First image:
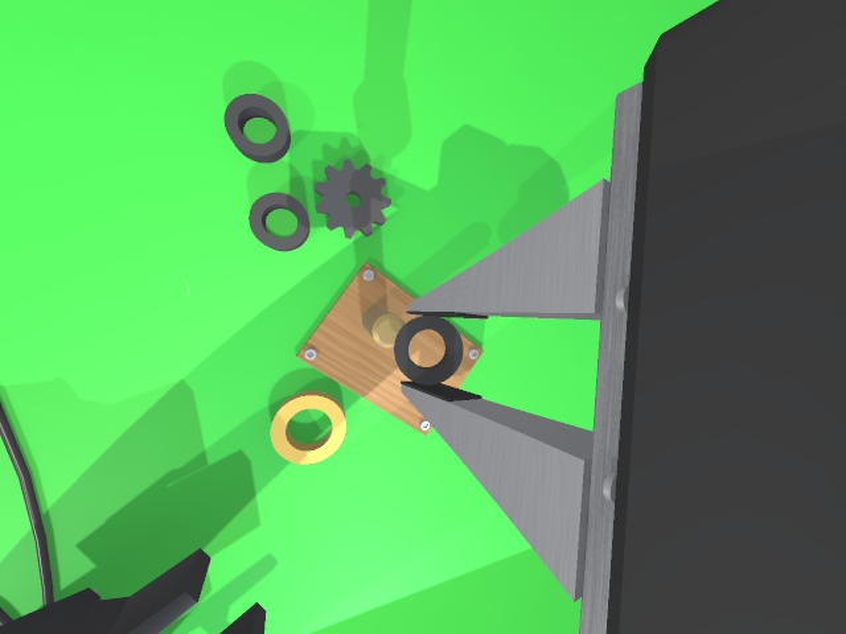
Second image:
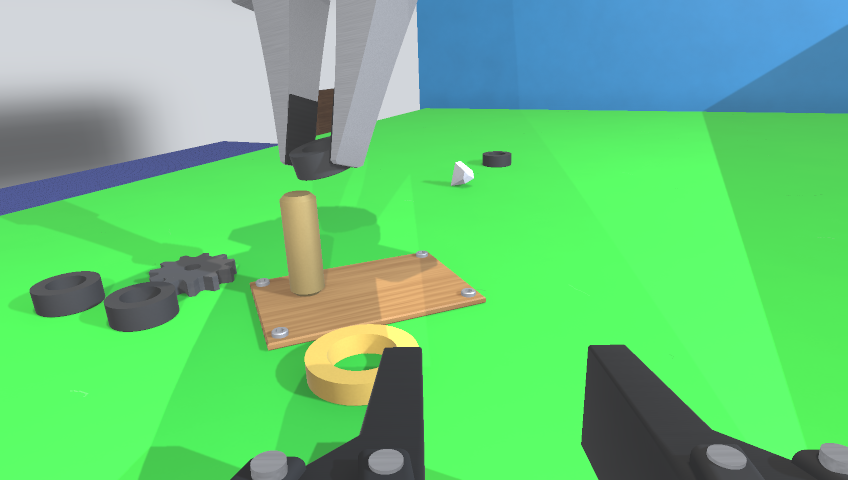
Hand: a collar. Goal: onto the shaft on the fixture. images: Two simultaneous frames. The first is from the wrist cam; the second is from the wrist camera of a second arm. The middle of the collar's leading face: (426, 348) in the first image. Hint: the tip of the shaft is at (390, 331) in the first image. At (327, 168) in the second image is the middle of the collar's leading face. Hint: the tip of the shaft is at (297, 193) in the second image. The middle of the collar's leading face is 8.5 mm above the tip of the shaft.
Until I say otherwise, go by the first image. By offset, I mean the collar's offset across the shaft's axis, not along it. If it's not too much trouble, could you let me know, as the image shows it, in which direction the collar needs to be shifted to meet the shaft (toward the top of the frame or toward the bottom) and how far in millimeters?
Toward the top of the frame, 6.2 mm

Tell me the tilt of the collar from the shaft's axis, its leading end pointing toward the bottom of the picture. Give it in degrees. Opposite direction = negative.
7

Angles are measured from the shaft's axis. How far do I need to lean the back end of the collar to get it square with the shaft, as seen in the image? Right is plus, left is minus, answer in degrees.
11°
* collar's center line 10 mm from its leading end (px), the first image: (429, 350)
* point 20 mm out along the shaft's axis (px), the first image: (400, 339)
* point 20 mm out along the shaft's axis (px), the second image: (291, 145)
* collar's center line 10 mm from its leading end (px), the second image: (320, 146)
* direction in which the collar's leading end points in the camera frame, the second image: [0.24, 0.88, 0.42]
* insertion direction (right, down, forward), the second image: [0.03, 0.94, 0.33]
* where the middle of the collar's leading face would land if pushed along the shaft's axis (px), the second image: (329, 187)
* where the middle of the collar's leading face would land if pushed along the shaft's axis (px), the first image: (420, 344)
